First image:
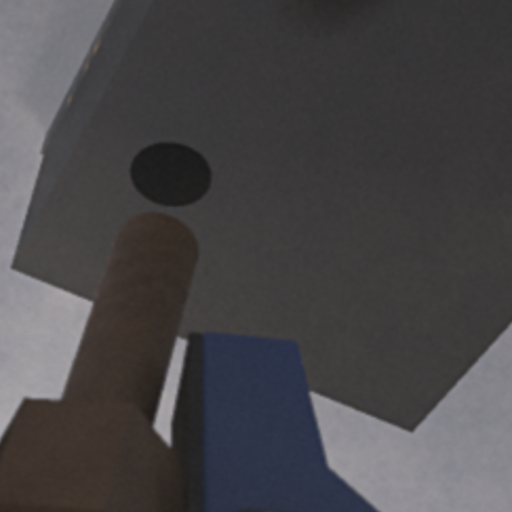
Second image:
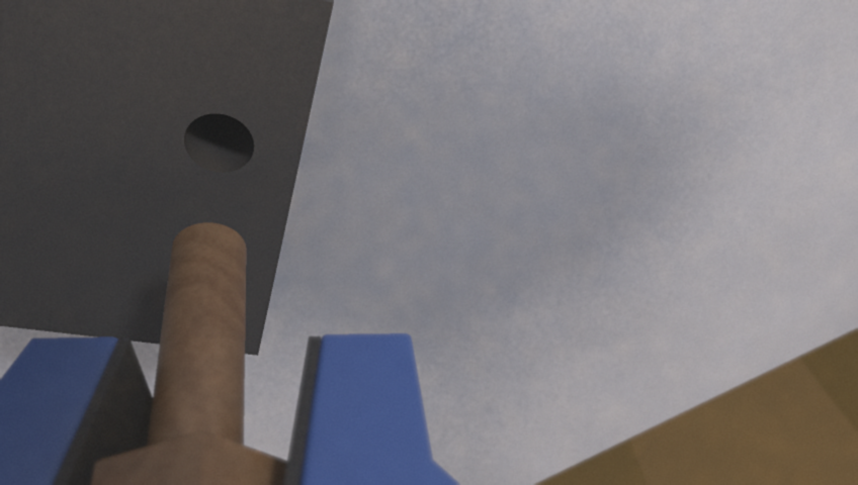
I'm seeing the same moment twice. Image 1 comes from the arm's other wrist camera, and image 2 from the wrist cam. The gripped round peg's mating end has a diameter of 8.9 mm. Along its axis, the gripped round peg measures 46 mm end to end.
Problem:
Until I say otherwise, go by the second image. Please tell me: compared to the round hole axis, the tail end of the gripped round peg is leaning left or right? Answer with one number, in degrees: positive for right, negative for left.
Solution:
5

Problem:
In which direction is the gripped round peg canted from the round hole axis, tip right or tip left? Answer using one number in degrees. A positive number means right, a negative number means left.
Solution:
-5

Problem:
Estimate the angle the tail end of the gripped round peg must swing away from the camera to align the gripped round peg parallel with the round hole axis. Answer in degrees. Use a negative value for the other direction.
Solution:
-2

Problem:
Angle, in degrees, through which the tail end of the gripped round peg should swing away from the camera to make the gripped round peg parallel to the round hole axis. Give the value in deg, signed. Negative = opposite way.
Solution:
-2

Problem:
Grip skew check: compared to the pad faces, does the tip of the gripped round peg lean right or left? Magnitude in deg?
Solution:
left, 10°

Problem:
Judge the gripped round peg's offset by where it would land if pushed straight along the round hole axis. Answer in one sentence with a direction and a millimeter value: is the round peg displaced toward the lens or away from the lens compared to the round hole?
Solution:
It is displaced 4.4 mm away from the lens.

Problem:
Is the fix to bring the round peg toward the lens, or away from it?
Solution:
Toward the lens, 4.4 mm.

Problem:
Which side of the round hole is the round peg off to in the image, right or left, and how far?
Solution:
Right, 1.6 mm

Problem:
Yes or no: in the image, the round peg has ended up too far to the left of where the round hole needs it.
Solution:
No
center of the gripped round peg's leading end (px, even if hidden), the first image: (157, 244)
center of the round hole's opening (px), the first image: (170, 175)
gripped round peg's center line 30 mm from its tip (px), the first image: (97, 444)
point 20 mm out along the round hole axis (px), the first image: (149, 293)
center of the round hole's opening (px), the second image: (219, 143)
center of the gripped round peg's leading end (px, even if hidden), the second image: (209, 247)
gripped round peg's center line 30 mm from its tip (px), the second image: (195, 459)
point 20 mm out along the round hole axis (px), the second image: (199, 229)
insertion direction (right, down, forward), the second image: [-0.11, -0.62, 0.78]
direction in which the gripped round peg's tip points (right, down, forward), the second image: [-0.18, -0.66, 0.73]
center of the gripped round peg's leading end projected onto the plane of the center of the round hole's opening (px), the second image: (225, 172)
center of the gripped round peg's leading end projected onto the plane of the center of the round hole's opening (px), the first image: (176, 143)
